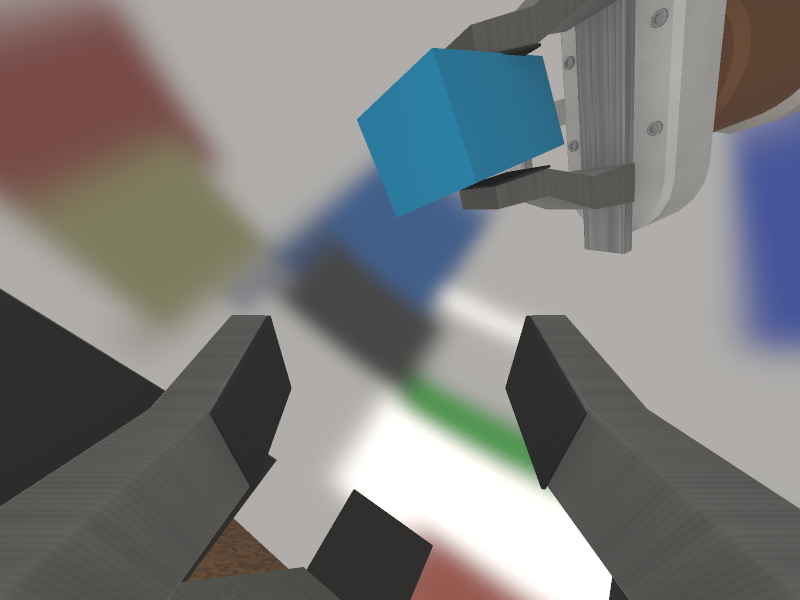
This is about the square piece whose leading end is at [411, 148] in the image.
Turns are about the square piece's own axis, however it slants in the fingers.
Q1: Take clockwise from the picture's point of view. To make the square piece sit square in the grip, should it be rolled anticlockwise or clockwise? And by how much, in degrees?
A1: Clockwise, 10 degrees

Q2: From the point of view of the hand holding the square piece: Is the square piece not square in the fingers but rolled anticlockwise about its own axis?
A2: No
